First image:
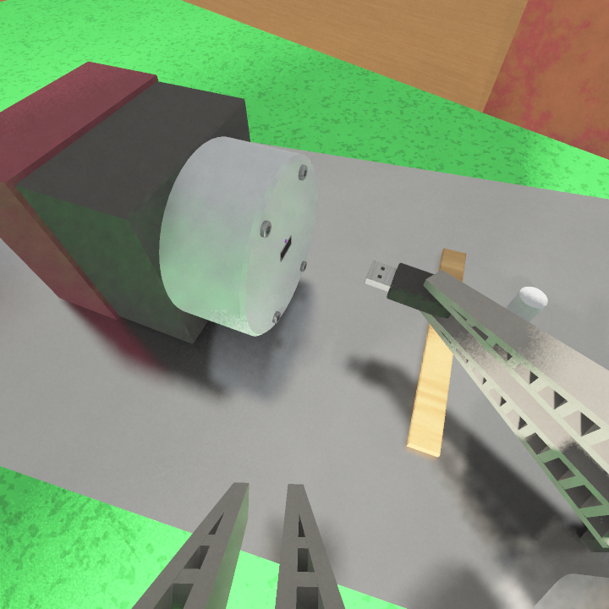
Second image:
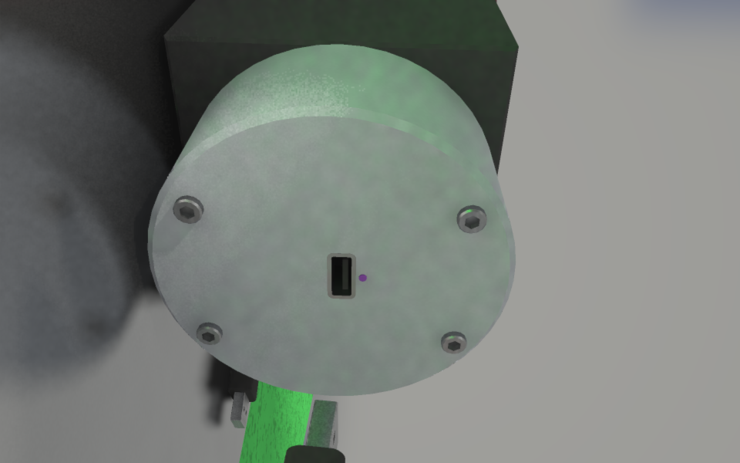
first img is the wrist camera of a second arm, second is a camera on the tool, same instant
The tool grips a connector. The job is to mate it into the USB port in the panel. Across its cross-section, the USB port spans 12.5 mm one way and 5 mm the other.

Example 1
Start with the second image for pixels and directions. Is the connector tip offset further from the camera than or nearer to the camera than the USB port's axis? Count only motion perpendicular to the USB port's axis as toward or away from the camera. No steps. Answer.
further

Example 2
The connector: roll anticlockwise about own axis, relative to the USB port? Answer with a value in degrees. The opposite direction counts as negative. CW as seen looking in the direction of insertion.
0.0

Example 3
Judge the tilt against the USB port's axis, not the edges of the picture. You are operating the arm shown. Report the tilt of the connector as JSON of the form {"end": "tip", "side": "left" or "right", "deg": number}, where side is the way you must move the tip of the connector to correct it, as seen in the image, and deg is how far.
{"end": "tip", "side": "left", "deg": 4.0}

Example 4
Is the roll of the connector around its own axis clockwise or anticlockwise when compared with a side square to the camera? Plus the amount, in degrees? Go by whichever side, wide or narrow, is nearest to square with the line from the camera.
anticlockwise, 7.4 degrees
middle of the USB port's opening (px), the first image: (286,248)
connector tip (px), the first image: (368,271)
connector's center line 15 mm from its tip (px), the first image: (399,282)
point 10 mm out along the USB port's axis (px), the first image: (304,254)
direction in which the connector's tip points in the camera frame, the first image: [-0.92, -0.35, 0.16]
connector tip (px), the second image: (326,420)
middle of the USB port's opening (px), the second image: (341,276)
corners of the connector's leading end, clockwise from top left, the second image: (314,398), (338,400), (338,441), (316,438)
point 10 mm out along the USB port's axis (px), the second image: (338,303)
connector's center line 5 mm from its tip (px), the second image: (322,441)
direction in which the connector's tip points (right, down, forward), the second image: [0.10, -0.56, 0.82]
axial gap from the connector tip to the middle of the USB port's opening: 42 mm
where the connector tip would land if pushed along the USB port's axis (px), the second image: (340,280)
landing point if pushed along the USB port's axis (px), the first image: (286,247)
